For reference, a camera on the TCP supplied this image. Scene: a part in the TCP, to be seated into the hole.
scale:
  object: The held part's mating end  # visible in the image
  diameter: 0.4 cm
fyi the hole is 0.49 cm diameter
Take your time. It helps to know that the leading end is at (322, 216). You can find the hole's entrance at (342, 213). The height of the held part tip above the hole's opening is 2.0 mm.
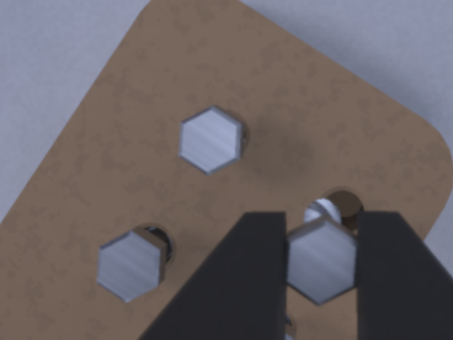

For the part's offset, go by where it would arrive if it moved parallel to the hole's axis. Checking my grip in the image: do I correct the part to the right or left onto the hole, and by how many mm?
Right, 2.2 mm

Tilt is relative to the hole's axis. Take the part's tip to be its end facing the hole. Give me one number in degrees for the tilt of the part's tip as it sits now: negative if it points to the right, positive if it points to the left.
+2°

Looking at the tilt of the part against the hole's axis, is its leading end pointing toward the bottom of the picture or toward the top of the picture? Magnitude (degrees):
up, 1°
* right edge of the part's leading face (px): (340, 216)
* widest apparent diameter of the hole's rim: 44 px
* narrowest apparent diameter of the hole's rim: 43 px
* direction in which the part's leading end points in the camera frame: [-0.03, 0.07, 1.00]
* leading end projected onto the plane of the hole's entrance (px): (322, 213)
